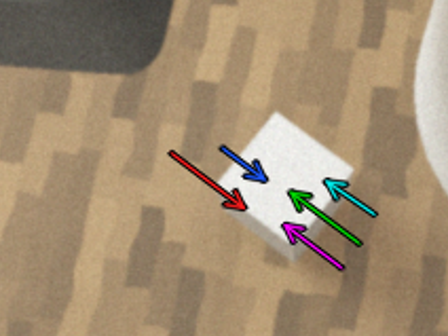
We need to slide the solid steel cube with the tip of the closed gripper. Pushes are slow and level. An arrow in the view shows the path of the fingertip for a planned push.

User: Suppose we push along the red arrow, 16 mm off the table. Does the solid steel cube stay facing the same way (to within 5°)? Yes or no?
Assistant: No
